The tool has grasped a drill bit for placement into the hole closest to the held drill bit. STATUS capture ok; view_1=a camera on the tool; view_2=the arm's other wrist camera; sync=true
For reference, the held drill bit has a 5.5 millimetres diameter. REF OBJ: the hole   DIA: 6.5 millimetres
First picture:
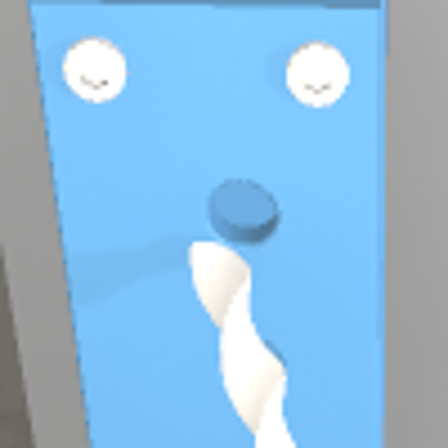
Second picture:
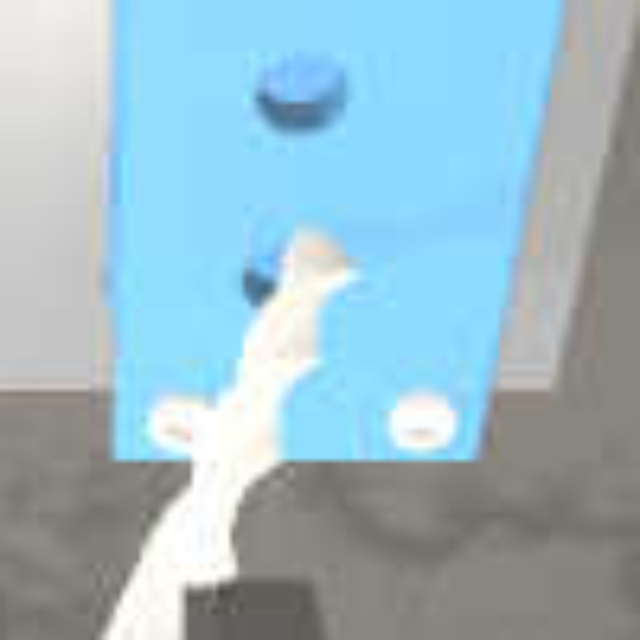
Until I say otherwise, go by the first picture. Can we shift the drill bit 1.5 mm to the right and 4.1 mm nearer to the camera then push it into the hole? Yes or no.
No. Swing the drill bit's rear end 20 degrees to the left and 7 degrees nearer to the camera, pivoting on its leading end. Then make that move, and push it straight in.
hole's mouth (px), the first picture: x=241, y=215
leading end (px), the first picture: x=216, y=255
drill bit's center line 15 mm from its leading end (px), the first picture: x=249, y=360
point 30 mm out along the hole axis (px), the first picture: x=204, y=386
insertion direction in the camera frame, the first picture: [0.02, -0.64, 0.77]
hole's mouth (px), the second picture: x=287, y=281
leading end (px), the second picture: x=325, y=253
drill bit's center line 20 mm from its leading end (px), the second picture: x=271, y=376
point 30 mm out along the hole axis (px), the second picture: x=325, y=560
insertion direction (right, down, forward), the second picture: [-0.02, -0.71, 0.71]
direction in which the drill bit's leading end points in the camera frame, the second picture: [0.27, -0.52, 0.81]
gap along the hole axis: 1.1 mm
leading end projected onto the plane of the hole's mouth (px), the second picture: x=323, y=244
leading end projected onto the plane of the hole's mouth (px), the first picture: x=217, y=249
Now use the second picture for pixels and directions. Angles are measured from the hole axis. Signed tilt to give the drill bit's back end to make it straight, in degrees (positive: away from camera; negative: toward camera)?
+15°
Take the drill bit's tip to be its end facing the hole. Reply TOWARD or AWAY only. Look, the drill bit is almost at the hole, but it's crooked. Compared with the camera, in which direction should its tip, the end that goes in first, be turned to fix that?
TOWARD
